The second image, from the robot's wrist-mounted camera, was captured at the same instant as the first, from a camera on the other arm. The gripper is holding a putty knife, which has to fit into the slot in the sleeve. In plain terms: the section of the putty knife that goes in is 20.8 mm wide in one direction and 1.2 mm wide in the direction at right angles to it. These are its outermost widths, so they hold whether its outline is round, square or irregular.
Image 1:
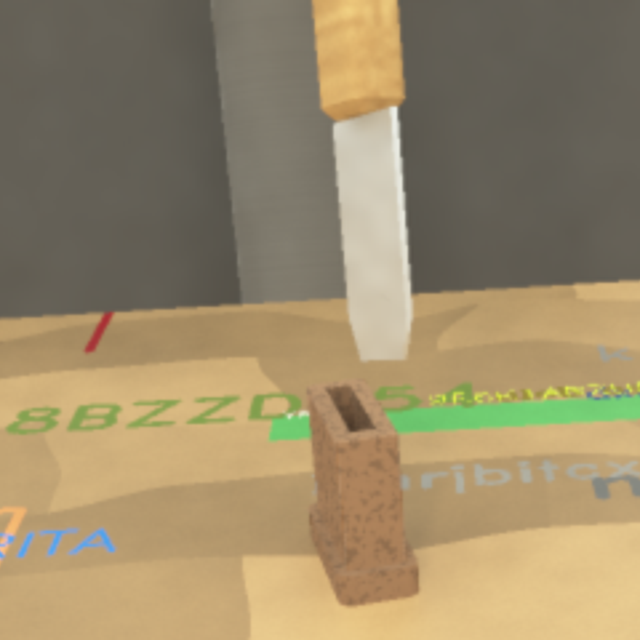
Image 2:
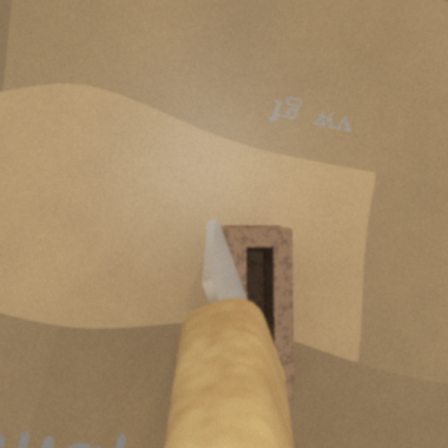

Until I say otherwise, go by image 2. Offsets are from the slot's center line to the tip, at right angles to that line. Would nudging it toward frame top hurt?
Yes
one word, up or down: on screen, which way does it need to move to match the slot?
down
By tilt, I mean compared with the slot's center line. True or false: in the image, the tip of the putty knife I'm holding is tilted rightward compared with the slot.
True
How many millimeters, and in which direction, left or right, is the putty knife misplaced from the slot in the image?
6 mm, left
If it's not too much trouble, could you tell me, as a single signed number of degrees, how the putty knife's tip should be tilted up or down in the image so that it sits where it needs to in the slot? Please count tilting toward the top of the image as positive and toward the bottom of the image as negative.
-17°
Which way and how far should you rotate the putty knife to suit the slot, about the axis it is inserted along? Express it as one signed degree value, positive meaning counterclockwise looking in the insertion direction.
-19°
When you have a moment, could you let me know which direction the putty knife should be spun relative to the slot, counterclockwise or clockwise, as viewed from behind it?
Clockwise
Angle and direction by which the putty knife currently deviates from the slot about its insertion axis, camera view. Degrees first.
19° counterclockwise
